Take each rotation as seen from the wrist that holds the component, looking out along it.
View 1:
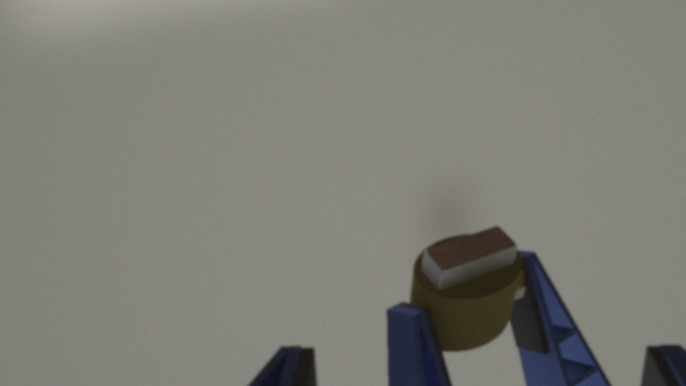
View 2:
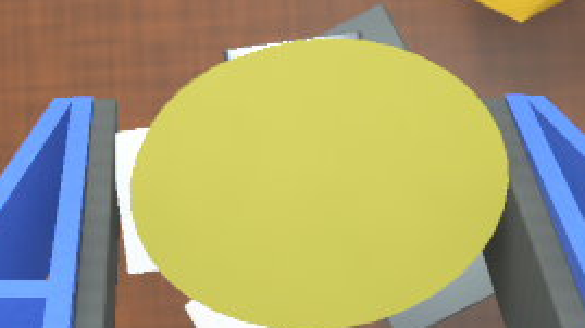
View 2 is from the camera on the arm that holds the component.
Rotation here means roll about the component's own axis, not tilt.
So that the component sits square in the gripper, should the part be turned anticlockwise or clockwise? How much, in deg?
Clockwise, 8 deg
